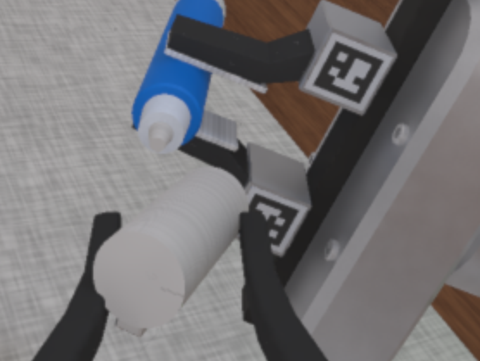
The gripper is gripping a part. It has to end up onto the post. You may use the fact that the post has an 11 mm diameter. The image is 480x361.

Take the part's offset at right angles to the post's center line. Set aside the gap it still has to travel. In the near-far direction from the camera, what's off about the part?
It's too far from the camera.
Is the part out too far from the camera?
Yes
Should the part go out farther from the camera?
No
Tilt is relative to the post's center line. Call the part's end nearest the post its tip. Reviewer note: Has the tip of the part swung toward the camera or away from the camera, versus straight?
The tip has swung 10° away from the camera.
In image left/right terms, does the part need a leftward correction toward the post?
Yes
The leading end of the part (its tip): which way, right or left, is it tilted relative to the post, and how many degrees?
Right, 16°
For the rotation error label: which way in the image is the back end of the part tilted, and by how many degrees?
Left, 16°
